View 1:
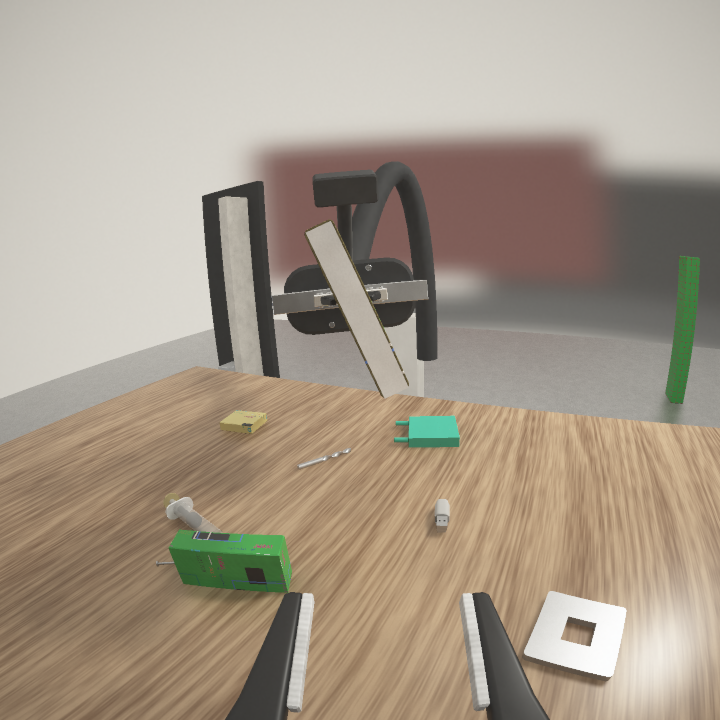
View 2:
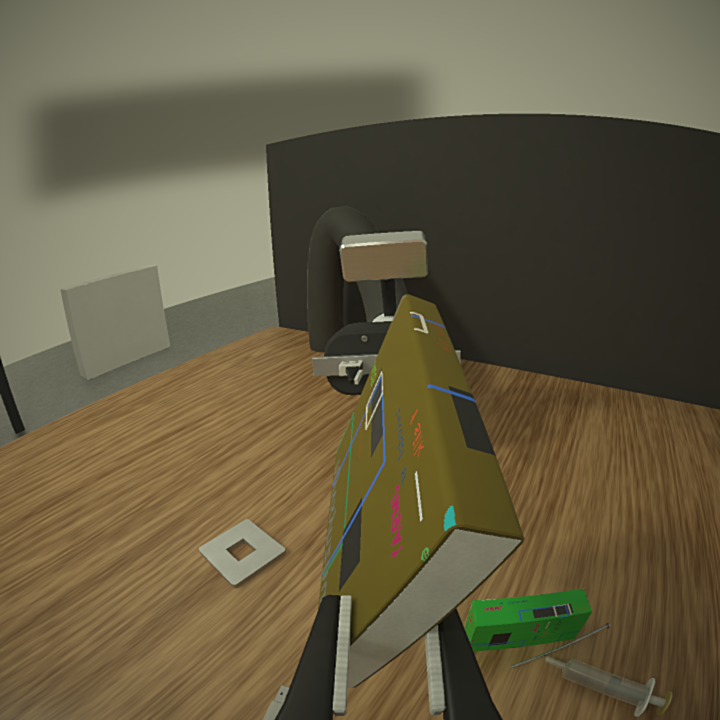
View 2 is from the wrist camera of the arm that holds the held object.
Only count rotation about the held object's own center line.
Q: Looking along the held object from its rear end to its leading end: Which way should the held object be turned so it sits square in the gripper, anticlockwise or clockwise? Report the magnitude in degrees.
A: Anticlockwise, 20 degrees

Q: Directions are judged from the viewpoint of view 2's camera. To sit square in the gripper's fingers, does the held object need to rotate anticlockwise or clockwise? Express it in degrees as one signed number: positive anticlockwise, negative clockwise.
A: 20

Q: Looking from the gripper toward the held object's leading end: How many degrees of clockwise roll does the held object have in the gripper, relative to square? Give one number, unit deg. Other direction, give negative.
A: 20

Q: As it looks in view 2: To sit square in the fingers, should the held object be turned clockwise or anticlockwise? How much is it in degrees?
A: Anticlockwise, 20 degrees
